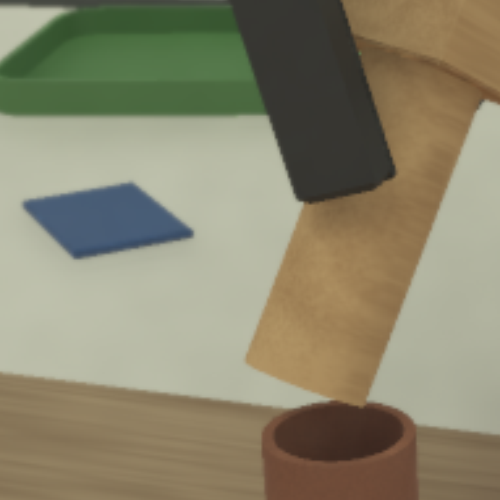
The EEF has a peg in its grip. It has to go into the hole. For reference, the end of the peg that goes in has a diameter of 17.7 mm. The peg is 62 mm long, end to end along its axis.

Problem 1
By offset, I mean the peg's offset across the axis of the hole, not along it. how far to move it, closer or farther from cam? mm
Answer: closer, 2 mm
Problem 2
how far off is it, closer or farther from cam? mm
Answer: farther, 2 mm
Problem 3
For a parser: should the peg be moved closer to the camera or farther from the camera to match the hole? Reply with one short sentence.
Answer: It should be moved closer to the camera.
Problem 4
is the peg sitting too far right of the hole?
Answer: no
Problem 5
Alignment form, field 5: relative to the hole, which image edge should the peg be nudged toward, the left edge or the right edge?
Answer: Right edge
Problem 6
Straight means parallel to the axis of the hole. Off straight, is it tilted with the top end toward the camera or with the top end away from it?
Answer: Top away
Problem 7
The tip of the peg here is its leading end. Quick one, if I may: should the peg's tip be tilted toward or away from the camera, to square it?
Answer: Away
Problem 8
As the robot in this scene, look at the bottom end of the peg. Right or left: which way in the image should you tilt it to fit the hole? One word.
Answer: right
